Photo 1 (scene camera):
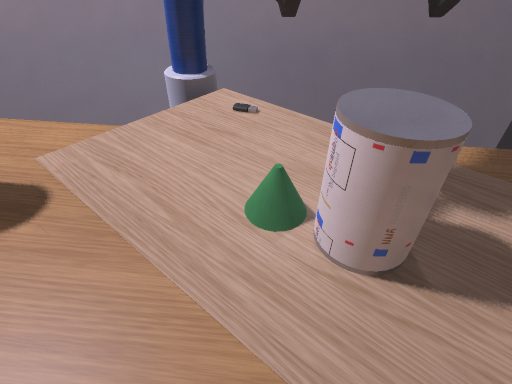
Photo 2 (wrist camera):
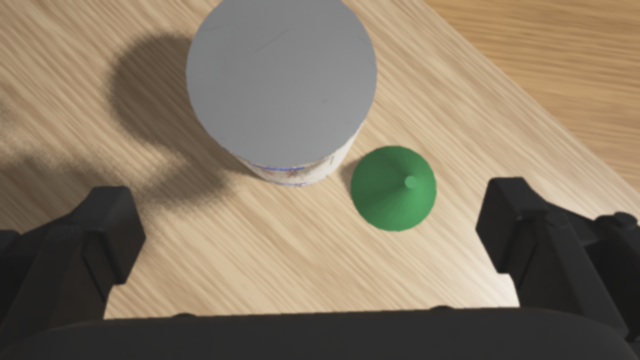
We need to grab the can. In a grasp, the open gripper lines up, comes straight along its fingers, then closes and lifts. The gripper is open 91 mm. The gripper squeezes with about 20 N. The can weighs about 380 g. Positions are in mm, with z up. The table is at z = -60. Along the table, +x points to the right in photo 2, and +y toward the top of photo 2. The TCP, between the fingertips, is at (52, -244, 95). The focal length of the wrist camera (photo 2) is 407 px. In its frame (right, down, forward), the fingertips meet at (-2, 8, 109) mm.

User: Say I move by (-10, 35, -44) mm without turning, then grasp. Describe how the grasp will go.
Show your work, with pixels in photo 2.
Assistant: Open fingertips: (165, 123) and (403, 118)
Their height above the table: 111 mm
Way in: clear.
The fingers overlap it by 6 mm from their tips.
They meet a corner or a slope.
That's too steep for friction to hold.
Answer: It slips out of the fingers as they lift.

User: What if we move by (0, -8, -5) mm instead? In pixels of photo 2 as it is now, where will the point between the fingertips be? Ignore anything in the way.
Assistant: (311, 238)

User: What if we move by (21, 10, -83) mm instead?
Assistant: (356, 191)

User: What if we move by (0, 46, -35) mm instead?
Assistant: (311, 84)

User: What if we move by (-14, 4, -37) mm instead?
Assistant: (271, 199)

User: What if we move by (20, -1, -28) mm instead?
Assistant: (371, 212)

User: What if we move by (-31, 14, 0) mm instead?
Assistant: (196, 155)

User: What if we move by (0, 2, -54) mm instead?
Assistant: (311, 207)
